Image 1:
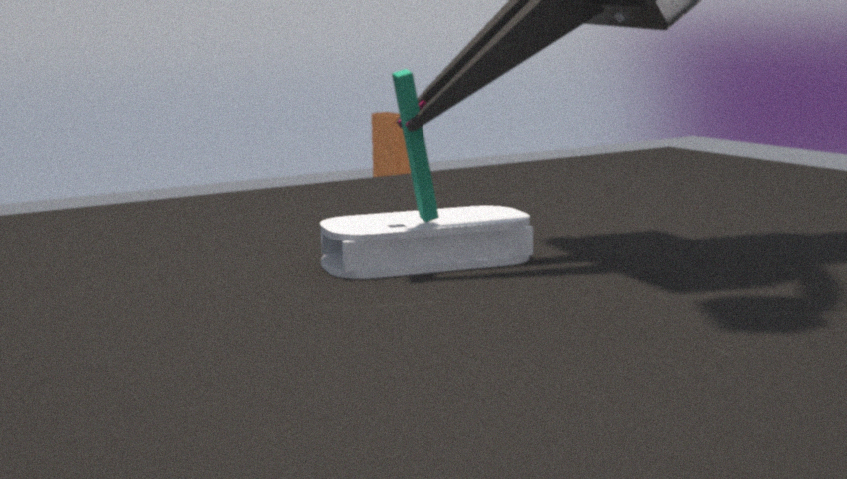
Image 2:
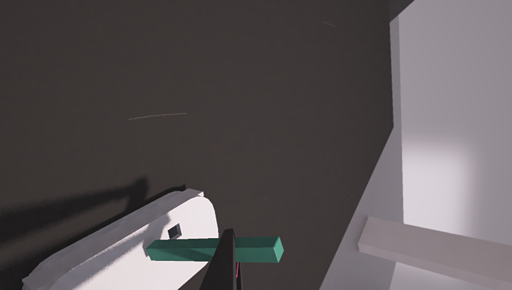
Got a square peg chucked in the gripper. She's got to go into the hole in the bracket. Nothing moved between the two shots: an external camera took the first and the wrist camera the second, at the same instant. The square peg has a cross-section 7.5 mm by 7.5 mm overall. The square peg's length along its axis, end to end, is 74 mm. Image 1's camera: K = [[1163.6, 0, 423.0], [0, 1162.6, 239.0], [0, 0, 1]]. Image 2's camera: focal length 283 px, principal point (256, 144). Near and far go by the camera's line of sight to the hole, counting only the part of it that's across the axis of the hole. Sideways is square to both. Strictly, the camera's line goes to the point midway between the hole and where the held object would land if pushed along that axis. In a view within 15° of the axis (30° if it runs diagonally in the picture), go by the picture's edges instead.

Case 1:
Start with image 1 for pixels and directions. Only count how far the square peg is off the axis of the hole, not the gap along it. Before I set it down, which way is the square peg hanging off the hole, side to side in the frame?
Right
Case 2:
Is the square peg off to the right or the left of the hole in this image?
The right
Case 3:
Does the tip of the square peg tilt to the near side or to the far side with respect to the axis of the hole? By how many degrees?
Far side, 14 degrees
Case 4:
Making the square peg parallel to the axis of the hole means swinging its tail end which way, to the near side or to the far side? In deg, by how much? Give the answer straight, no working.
Far side, 14 degrees
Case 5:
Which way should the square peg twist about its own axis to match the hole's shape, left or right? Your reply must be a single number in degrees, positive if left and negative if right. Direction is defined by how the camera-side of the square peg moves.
3
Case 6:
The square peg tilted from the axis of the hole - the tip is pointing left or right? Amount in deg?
Right, 9 degrees
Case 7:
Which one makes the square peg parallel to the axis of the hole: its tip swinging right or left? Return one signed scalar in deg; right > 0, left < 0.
-9
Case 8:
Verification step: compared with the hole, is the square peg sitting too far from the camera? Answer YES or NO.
YES
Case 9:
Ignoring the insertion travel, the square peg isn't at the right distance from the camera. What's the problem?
It's too far from the camera.
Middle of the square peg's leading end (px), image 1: (429, 217)
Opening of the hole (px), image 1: (396, 225)
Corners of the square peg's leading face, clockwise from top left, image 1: (420, 217), (433, 213), (438, 218), (425, 222)
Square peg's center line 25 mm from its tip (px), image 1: (420, 170)
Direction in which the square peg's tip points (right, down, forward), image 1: [0.17, 0.89, 0.42]
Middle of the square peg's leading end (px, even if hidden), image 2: (152, 250)
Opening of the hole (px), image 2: (174, 232)
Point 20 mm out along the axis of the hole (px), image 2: (198, 242)
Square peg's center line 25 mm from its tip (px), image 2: (189, 249)
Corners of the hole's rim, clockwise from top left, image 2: (167, 230), (179, 222), (182, 235), (170, 243)
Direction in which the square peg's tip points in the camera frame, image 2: [-0.88, 0.17, 0.44]
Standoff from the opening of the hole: 2.4 mm
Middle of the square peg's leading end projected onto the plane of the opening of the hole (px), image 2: (150, 248)
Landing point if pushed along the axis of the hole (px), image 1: (429, 222)
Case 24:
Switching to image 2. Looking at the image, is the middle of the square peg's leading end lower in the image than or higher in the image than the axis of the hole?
Lower
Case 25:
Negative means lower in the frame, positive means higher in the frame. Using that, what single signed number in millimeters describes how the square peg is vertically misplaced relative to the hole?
-12.5 mm
